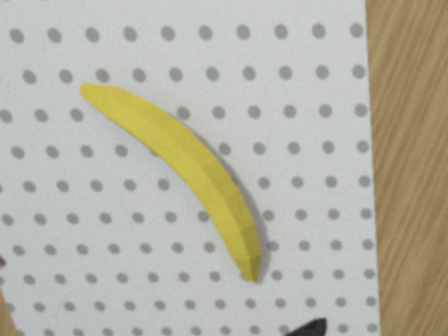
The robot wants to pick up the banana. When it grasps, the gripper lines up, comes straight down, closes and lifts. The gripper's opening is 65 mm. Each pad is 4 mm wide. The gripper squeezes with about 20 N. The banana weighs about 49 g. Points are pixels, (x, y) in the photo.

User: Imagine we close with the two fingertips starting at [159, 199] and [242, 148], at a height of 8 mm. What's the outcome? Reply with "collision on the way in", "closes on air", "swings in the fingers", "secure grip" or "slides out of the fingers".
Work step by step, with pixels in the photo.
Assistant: Way in: clear.
The fingers overlap it by 15 mm from their tips.
Width at the pads: 25 mm
Once gripped, the pads press on it about 5° from head-on.
Weight: about 49 g
Center of mass: [194, 176], 6 mm horizontally from the middle of where it's gripped
The pads can hold that.
Answer: secure grip
